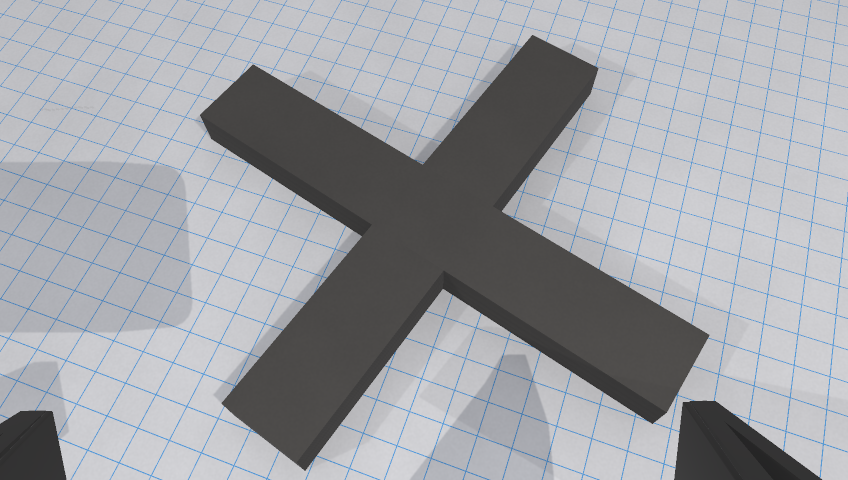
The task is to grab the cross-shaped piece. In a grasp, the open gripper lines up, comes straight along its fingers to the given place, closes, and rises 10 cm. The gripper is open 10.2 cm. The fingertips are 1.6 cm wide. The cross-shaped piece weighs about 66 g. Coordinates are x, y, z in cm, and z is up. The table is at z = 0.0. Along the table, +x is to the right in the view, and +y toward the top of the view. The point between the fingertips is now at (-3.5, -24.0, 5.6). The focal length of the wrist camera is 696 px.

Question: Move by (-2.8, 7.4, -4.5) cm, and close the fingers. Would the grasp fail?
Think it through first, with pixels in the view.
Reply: Open fingertips: (101, 204) and (475, 198)
Their height above the table: 1.0 cm
Way in: a finger hits the cross-shaped piece at (493, 234).
Answer: Yes
